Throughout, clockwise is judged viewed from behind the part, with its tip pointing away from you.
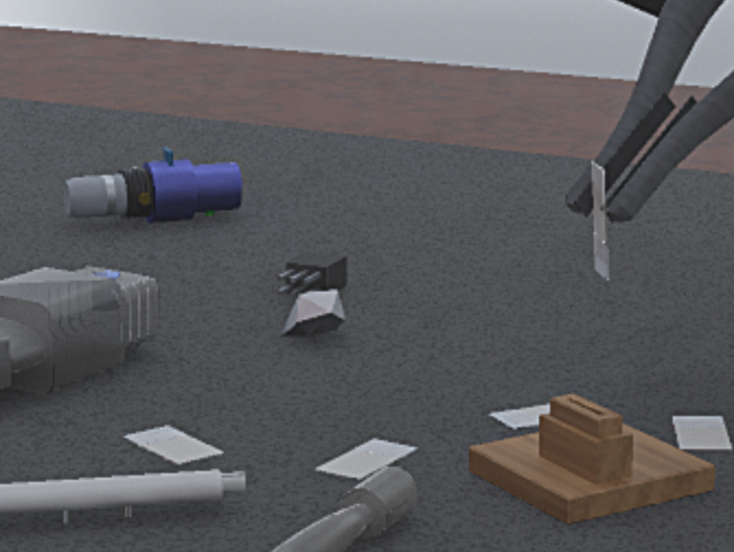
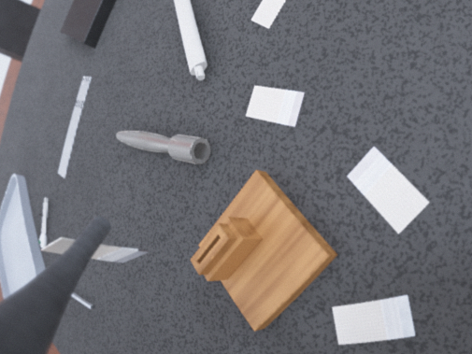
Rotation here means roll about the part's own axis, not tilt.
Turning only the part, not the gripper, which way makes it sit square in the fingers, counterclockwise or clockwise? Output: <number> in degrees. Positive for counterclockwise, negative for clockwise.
23.9
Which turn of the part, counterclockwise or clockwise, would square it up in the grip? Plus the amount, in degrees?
Counterclockwise, 23.9°
